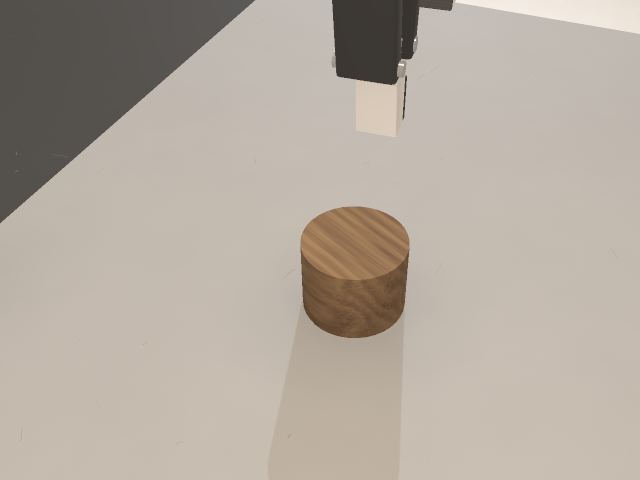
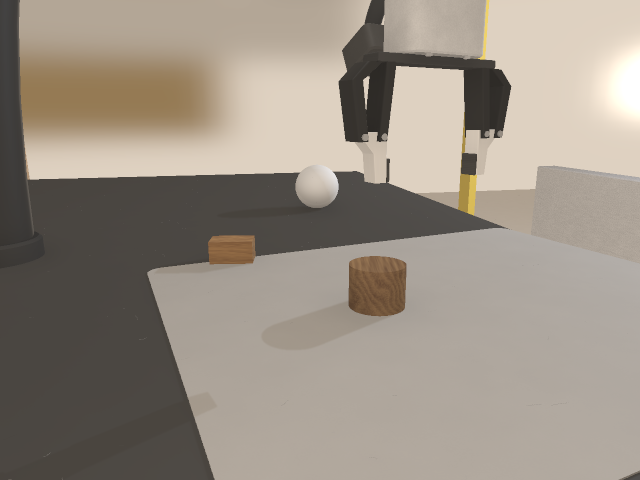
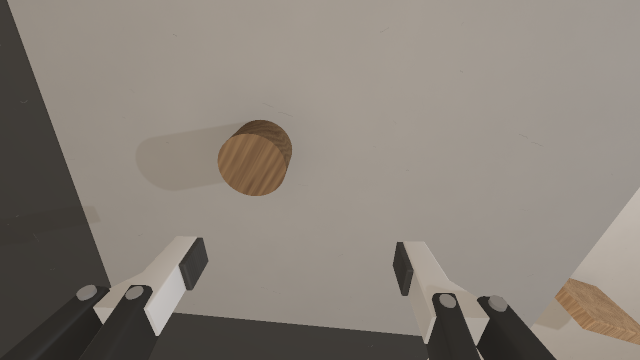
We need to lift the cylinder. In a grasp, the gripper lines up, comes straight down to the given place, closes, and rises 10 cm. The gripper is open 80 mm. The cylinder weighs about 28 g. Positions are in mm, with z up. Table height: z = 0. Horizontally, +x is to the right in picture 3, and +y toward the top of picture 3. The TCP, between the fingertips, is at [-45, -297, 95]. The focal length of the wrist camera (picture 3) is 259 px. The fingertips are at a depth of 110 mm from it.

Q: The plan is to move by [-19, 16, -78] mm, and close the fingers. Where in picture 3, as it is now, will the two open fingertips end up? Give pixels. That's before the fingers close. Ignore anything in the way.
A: [221, 148] and [340, 150]

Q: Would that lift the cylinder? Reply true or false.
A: true
